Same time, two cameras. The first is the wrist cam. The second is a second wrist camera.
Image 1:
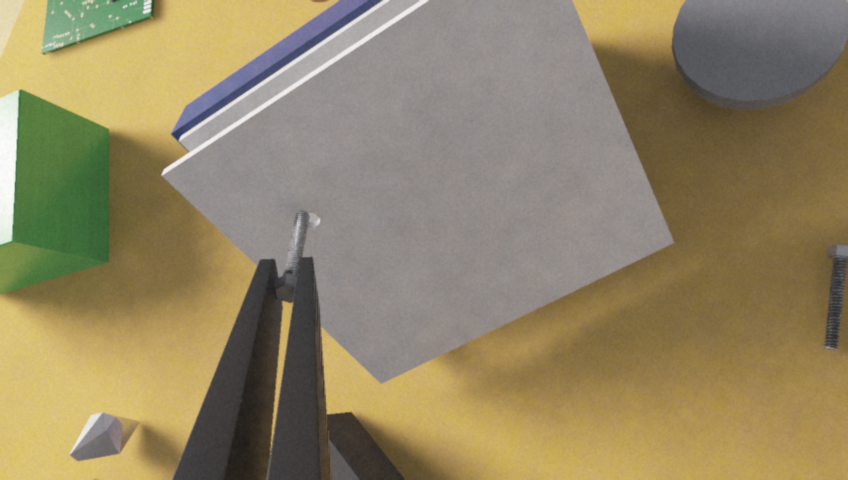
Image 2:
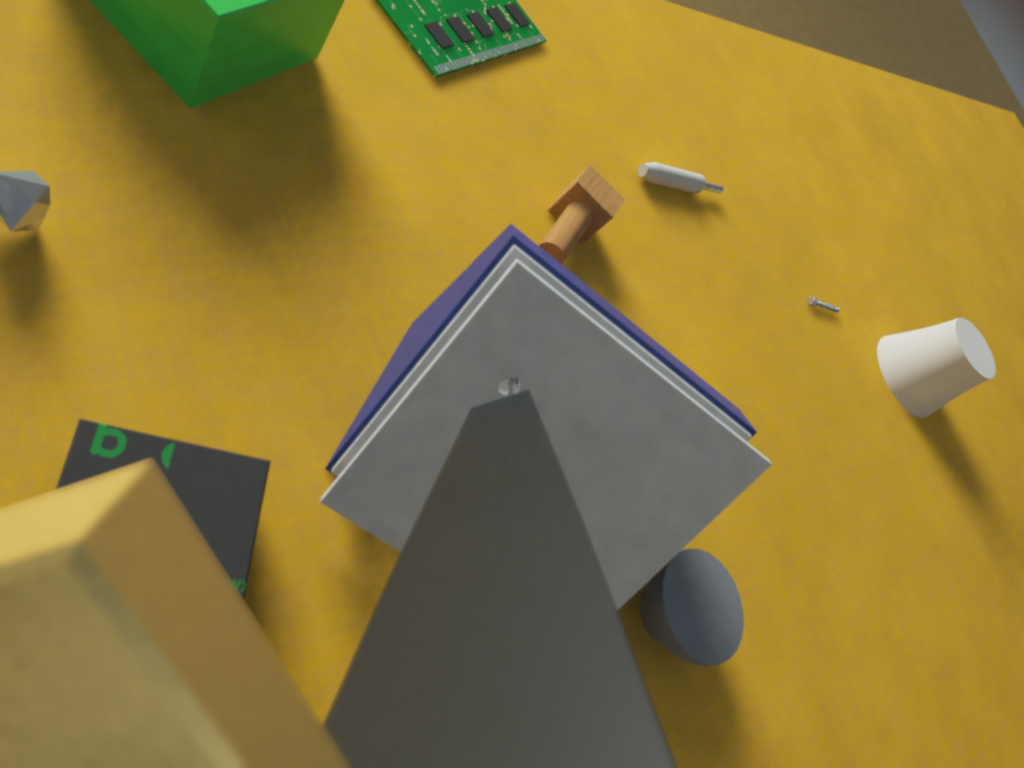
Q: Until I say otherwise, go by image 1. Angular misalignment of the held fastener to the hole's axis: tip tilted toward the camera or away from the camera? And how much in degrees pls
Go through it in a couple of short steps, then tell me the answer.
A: If it were straight, the held fastener would be seen about 34° from end-on
It's seen about 37° from end-on
Its back end leans 37 - 34 = 3° away from the camera, so its tip points toward the camera
=> Toward, 3°
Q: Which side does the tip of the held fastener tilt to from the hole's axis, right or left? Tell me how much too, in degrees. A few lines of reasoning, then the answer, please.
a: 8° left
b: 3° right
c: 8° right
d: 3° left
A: Tip at (302, 215)
20 mm back along its center line: (290, 279)
If it were straight, that would be at (295, 276)
The difference has a component of 4.8 px left
At about 5.52 px/mm, that's 4.8 / 5.52 = 0.9 mm
Its back end leans asin(0.9 / 20) = 3° that way, so its tip points right
=> b
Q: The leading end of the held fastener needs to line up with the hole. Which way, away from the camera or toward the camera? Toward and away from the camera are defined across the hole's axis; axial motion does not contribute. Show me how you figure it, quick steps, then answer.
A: Image 1: tip at (302, 215), hole at (310, 221)
Image 2: tip at (515, 382), hole at (505, 388)
Let g be the gap along the axis, d the offset away from image 1's camera, and s the offset to the right in image 1
s ≈ -1.8 mm
In image 1 it looks -1.0 mm out along the axis: 0.57 g + 0.82 d + 0.01 s = -1.0
In image 2 it looks 2.2 mm across the axis (right is positive): -1.0 d + 0.08 s = 2.2
Solving: g = 1.6 mm, d = -2.3 mm
=> Away
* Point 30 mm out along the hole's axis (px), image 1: (301, 317)
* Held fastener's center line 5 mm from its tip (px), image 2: (514, 390)
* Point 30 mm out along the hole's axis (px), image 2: (510, 447)
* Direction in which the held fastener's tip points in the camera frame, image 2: [0.02, -0.36, 0.93]
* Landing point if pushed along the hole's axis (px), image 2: (514, 379)
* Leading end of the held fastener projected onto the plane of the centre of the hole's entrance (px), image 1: (303, 211)
